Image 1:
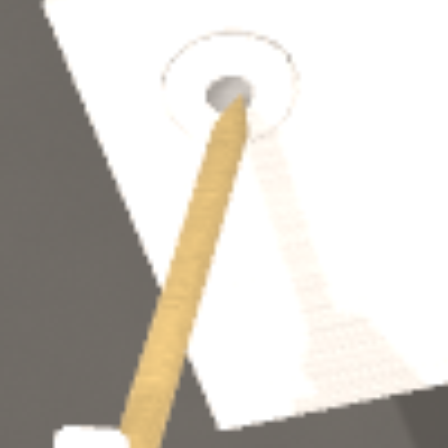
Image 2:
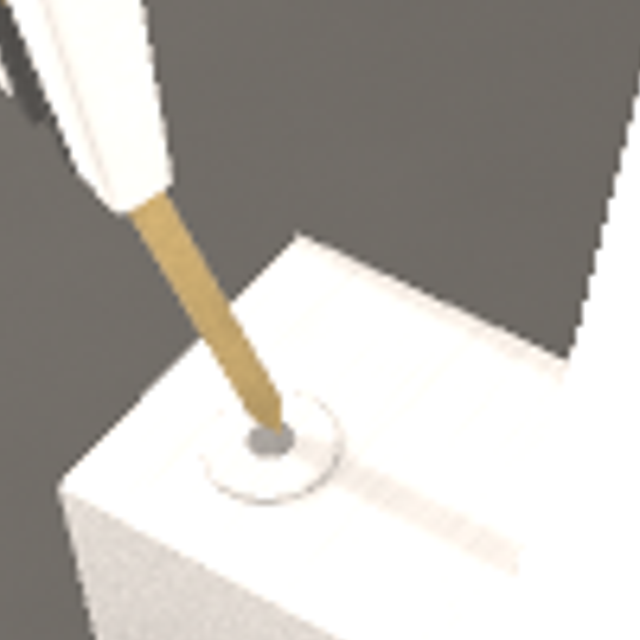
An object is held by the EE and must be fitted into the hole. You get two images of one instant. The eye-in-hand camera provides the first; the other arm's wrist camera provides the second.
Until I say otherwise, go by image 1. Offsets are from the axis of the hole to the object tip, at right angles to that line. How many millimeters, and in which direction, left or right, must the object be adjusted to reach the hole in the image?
0.8 mm, left

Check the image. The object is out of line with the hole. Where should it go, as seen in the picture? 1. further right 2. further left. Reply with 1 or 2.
2

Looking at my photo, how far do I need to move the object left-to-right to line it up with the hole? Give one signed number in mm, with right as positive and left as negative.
-0.8 mm

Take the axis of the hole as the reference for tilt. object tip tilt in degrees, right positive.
13.9

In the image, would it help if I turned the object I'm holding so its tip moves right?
No
